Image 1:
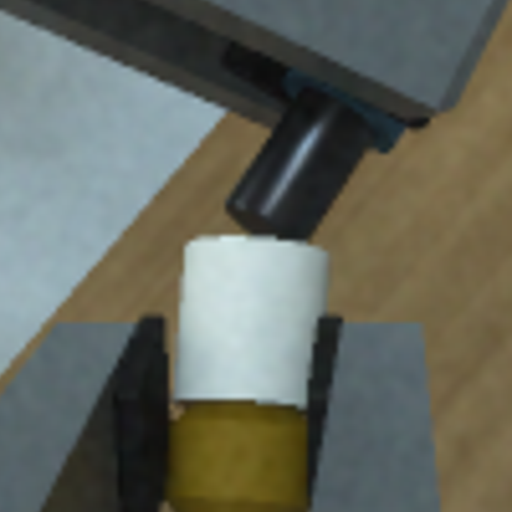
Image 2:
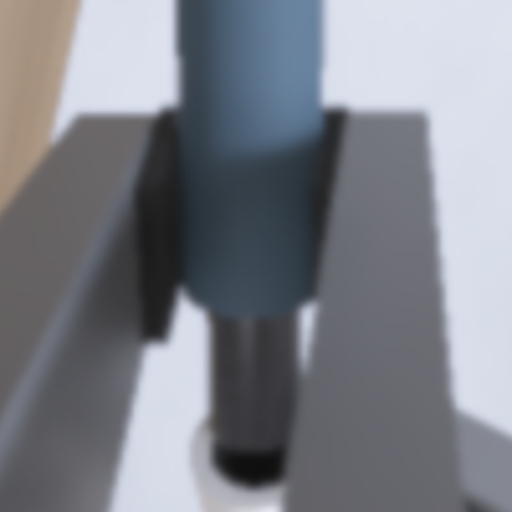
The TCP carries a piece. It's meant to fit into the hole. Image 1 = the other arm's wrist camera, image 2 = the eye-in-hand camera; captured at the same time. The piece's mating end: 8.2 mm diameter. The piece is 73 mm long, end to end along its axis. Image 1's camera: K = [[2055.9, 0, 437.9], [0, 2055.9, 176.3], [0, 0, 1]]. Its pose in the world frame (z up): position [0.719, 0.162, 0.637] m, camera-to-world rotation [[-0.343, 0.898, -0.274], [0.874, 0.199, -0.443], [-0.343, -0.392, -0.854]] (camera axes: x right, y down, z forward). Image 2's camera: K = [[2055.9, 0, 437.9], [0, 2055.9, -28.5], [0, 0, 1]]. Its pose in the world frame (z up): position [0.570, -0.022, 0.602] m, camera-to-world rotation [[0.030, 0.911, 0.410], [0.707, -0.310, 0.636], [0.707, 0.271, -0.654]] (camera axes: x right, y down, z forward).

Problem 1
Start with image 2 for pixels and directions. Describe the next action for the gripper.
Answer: Tilt the piece's back end 11 degrees to the left and 26 degrees toward the viewer, pivoting on its tip. Then push it straight in.
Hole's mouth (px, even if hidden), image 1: [258, 251]
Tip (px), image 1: [261, 230]
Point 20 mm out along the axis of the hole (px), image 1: [275, 35]
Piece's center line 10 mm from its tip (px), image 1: [321, 139]
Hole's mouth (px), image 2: [261, 445]
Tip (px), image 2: [255, 430]
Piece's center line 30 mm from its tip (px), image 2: [250, 100]
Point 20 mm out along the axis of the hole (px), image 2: [227, 298]
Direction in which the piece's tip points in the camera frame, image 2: [-0.01, 0.97, 0.23]
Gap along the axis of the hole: 2 mm
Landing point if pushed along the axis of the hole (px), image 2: [258, 444]
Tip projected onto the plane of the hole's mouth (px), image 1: [259, 252]
